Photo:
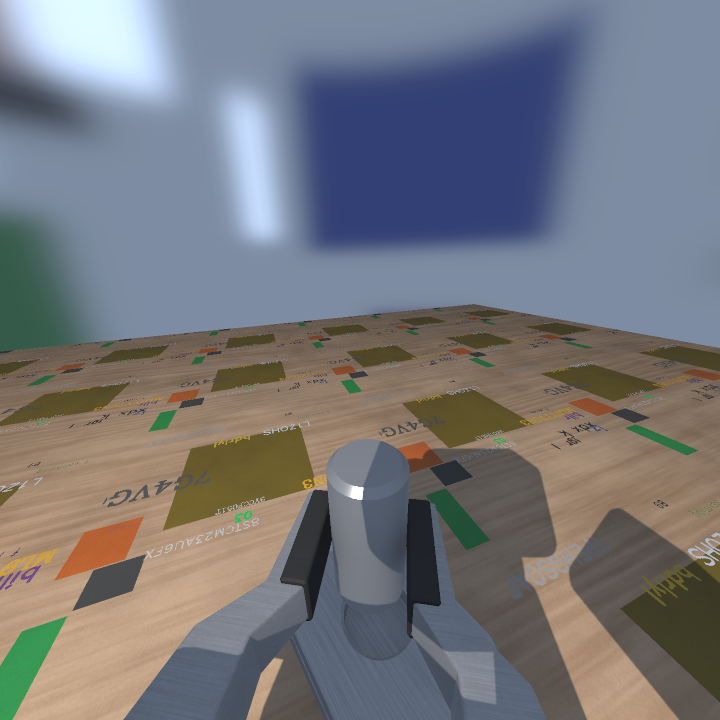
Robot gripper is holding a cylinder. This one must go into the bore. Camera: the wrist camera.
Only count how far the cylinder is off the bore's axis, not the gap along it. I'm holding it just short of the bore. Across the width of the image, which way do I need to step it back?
To the right.
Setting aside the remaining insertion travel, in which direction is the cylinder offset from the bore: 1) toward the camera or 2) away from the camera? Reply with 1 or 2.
1
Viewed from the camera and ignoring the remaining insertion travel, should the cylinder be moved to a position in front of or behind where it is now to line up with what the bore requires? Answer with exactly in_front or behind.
behind
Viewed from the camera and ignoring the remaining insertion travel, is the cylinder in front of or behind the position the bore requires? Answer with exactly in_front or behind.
in_front
